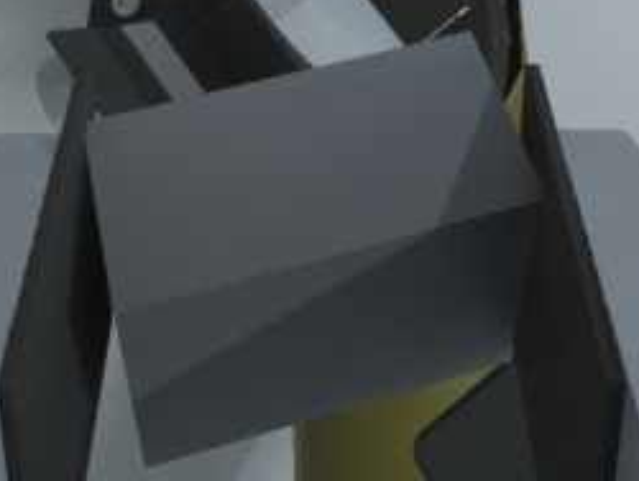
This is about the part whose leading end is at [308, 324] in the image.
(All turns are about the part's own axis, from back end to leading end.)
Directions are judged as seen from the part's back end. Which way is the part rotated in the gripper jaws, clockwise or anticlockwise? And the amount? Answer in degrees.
Anticlockwise, 15°

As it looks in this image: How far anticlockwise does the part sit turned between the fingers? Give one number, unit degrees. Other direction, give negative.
+15
